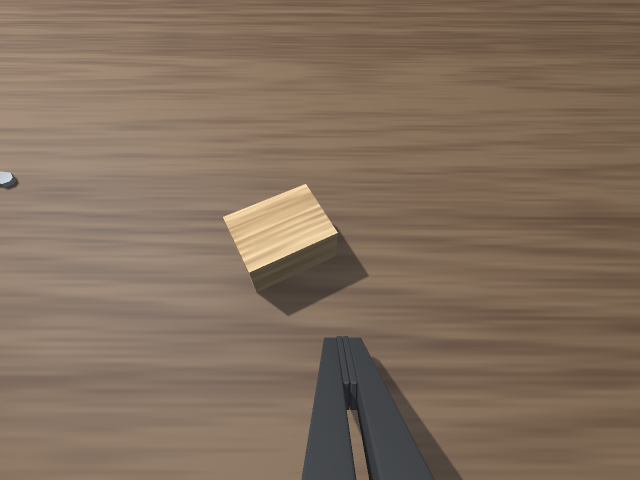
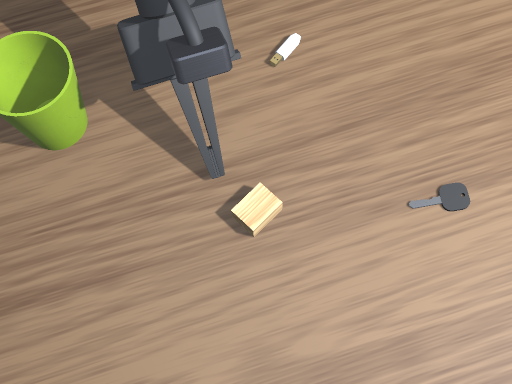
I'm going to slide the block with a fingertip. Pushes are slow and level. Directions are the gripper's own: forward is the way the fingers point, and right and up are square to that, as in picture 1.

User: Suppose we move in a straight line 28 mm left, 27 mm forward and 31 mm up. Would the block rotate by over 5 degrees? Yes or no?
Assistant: Yes

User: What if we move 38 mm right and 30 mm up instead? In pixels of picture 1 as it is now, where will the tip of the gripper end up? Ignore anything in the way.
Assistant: (444, 270)

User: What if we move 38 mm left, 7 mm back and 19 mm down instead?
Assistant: (242, 403)
